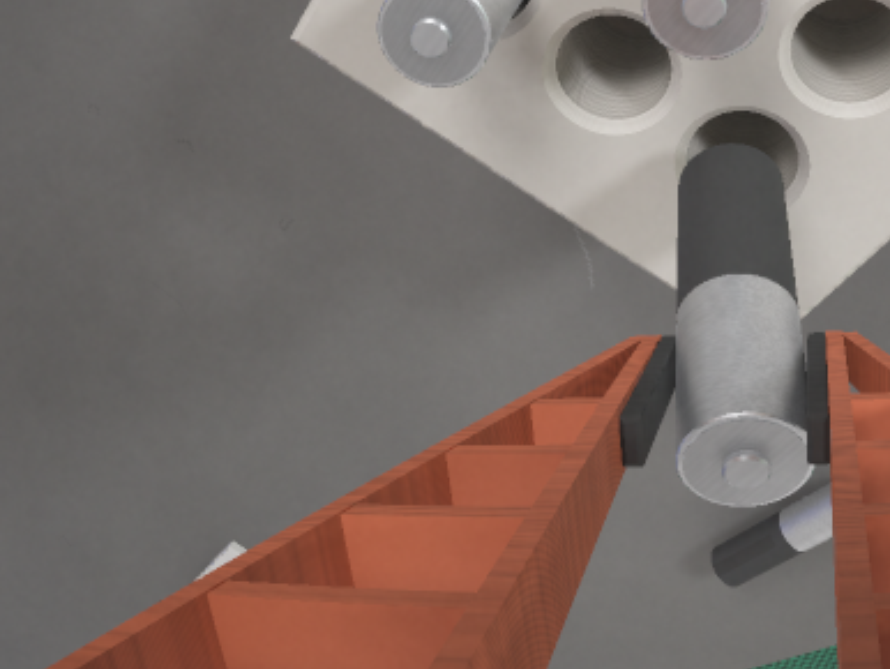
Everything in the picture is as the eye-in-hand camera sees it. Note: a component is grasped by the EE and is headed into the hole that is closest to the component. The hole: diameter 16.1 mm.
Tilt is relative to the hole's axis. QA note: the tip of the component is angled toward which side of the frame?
Left

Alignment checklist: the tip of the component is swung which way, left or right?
left

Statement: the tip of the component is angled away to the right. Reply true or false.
false

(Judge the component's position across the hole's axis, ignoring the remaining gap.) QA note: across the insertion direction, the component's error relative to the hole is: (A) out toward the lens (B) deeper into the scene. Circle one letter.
A

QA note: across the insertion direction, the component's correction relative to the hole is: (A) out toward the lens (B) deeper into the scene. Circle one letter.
B

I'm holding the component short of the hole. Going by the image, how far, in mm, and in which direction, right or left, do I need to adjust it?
1.2 mm, right
